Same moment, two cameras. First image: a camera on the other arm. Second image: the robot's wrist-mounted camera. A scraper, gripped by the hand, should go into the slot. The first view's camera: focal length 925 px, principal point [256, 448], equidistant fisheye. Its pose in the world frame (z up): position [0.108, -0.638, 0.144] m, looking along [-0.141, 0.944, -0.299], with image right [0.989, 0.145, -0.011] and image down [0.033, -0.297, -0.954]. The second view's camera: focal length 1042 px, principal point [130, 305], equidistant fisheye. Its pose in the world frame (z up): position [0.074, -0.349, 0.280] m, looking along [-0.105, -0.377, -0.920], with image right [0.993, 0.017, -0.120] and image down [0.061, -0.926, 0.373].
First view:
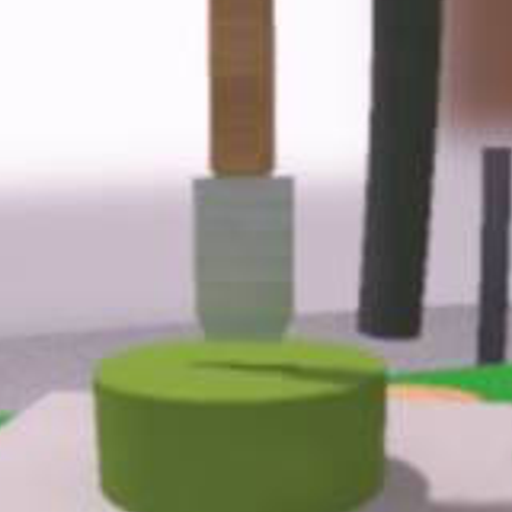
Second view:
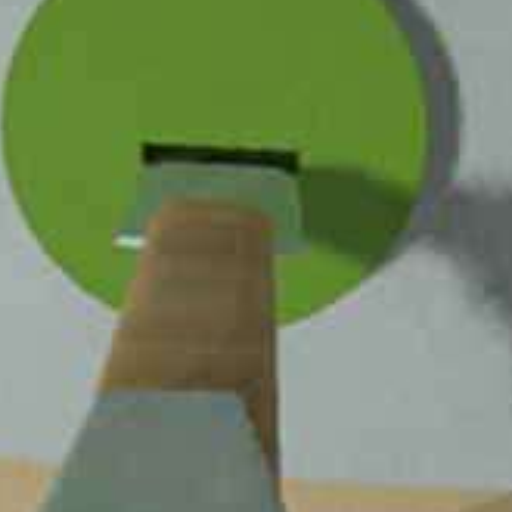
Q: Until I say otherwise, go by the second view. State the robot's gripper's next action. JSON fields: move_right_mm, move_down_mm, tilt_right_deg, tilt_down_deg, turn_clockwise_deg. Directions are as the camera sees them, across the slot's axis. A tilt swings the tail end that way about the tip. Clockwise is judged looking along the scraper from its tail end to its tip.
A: {"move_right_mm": -0.4, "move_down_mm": 0.0, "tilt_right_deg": 0, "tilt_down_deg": 0, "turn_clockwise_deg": 0}
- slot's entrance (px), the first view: [243, 365]
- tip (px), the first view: [244, 342]
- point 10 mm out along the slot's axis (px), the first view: [242, 329]
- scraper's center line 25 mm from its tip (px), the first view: [243, 250]
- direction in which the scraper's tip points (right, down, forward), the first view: [0.01, 0.95, 0.30]
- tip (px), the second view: [221, 166]
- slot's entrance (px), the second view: [220, 158]
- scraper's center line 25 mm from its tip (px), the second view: [216, 206]
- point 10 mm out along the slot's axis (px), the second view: [218, 171]
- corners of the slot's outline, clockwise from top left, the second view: [141, 142], [300, 151], [298, 173], [141, 165]
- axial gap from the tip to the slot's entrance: 6 mm
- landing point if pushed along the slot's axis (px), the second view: [222, 158]
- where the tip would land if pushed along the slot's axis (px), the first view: [244, 365]
